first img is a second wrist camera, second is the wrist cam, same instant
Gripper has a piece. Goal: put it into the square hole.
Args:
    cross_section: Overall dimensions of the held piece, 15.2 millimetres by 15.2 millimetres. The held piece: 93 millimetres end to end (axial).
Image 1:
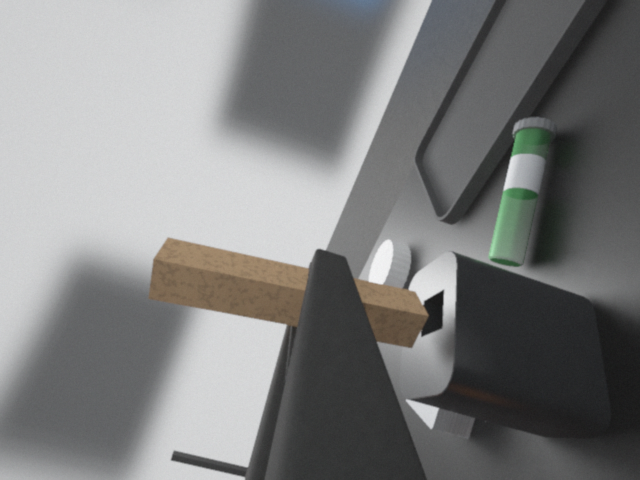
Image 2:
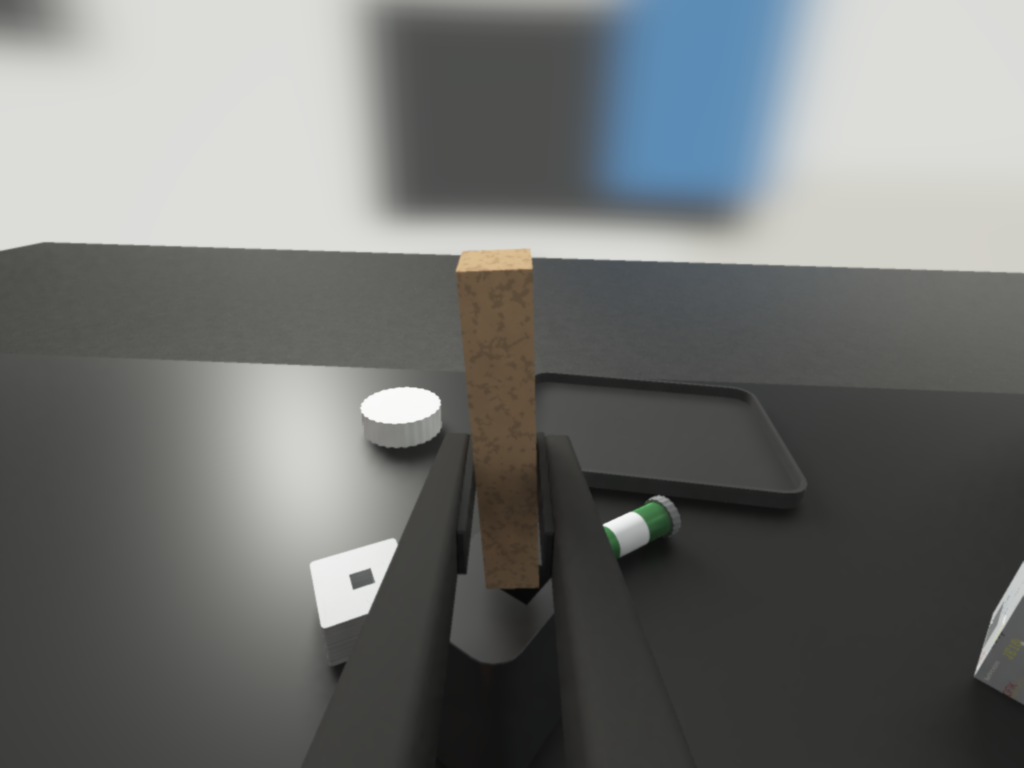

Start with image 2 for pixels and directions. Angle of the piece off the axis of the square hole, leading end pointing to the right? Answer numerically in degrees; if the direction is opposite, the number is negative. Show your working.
Leading end at (512, 567)
50 mm back along its center line: (504, 428)
If it were straight, that would be at (516, 420)
The difference has a component of 11.4 px to the left
At about 3.92 px/mm, that's 11.4 / 3.92 = 2.9 mm
Its back end leans asin(2.9 / 50) = 3° that way, so its leading end points to the right
Answer: 3

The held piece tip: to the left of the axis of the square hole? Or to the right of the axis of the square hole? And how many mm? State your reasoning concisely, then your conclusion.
Leading end at (512, 567), square hole at (520, 576)
Gap along the axis ≈ 7.4 mm
Pushed straight in, it lands at (511, 585)
Its miss has a component of 8.4 px to the left
Scale that way ≈ 3.24 px/mm
Offset = 8.4 / 3.24 = 2.6 mm
Answer: 2.6 mm left

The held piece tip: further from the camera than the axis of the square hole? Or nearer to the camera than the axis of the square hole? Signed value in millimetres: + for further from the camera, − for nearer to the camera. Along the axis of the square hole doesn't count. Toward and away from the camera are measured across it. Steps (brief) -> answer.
Image 2: leading end at (512, 567), square hole at (520, 576)
Image 1: leading end at (413, 319), square hole at (432, 313)
Let g be the gap along the axis, d the offset away from image 2's camera, and s the offset to the right in image 2
s ≈ -2.6 mm
In image 2 it looks 2.6 mm out along the axis: 0.7 g + 0.71 d + 0.01 s = 2.6
In image 1 it looks 5.8 mm out along the axis: 0.89 g + 0.39 d - 0.24 s = 5.8
Solving: g = 7.4 mm, d = -3.6 mm
Answer: -3.6

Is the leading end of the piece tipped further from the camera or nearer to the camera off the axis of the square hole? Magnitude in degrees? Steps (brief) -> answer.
If it were straight, the piece would be seen about 45° from end-on
It's seen about 41° from end-on
Its back end leans 45 - 41 = 4° nearer to the camera, so its leading end points further from the camera
Answer: 4° further
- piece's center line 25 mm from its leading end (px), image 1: (351, 306)
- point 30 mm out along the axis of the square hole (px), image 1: (360, 291)
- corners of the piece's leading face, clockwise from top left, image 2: (488, 548), (536, 546), (539, 587), (485, 588)
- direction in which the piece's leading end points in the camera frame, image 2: [0.04, 0.87, 0.49]
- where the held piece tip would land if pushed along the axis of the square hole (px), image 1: (431, 324)
